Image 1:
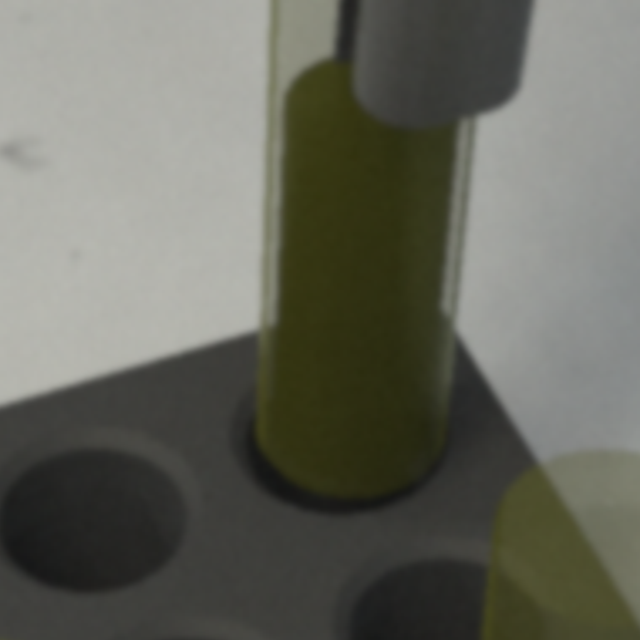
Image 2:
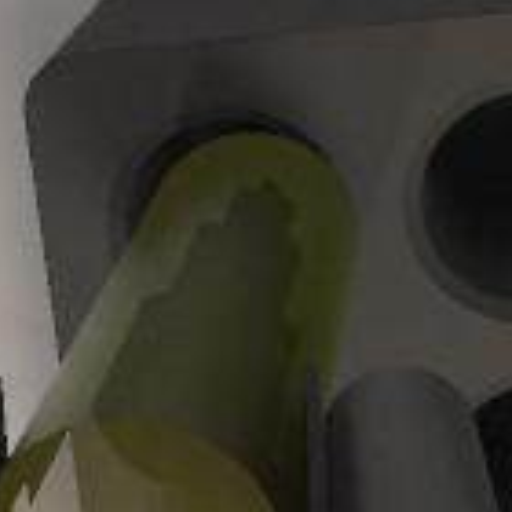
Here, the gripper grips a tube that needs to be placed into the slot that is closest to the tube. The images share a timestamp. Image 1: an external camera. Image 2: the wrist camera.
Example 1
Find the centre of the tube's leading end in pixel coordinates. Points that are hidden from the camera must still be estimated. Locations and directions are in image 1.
(350, 431)

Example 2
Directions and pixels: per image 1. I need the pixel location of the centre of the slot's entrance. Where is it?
(339, 433)

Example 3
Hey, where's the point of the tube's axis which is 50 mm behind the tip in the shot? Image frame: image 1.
(369, 146)

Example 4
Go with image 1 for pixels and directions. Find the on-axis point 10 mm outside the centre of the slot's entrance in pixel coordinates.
(340, 382)

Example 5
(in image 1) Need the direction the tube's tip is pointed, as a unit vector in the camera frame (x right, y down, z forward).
[0.02, 0.62, 0.78]

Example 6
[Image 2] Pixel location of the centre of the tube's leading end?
(254, 235)

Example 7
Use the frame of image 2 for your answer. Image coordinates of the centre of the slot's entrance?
(228, 228)

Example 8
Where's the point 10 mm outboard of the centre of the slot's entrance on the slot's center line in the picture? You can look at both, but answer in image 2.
(218, 252)

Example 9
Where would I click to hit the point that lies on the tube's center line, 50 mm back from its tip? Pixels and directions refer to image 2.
(205, 368)

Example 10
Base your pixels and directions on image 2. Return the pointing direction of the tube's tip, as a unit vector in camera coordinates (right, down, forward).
[0.16, -0.33, 0.93]

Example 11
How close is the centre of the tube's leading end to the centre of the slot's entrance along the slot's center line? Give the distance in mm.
4.0 mm

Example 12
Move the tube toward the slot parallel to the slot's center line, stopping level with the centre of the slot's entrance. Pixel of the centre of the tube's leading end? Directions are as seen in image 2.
(257, 225)

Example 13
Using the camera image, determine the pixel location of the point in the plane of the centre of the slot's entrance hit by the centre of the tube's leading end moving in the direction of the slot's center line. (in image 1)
(349, 452)

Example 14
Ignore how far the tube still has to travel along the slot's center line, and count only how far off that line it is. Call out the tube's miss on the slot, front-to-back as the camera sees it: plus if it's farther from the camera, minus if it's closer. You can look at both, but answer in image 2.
-1.6 mm

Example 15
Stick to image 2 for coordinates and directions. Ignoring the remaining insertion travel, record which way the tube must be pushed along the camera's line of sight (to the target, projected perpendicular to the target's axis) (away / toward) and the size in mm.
Away, 1.6 mm

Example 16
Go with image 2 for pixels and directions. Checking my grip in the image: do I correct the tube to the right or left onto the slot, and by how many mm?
Left, 3.2 mm

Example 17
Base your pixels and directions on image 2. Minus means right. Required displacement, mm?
3.2 mm

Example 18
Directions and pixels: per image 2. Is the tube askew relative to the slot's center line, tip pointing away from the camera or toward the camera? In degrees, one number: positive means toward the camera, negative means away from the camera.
-1.2
